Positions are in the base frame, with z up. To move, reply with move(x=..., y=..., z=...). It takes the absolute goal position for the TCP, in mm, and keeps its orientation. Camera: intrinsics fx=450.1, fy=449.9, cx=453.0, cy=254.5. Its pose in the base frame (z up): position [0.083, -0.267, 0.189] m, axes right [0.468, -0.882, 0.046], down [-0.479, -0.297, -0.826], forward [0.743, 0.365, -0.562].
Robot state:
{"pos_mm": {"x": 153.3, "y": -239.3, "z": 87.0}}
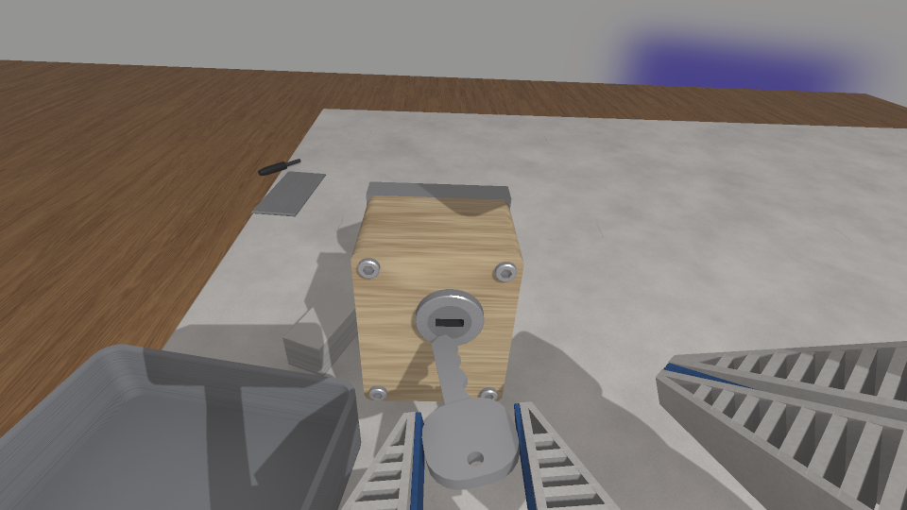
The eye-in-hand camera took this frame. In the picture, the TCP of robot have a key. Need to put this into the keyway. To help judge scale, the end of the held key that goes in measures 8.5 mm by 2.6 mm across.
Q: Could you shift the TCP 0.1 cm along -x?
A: move(x=152.3, y=-239.3, z=87.0)
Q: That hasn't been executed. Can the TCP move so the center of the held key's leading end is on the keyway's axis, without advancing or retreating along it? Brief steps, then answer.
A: Now at {"x": 153.3, "y": -239.3, "z": 87.0}
Move by {"x": 0.9, "y": -1.7, "z": 6.7}
x: 153.3 + 0.9 = 154.2
y: -239.3 - 1.7 = -241.0
z: 87.0 + 6.7 = 93.7
Answer: move(x=154.2, y=-241.0, z=93.7)
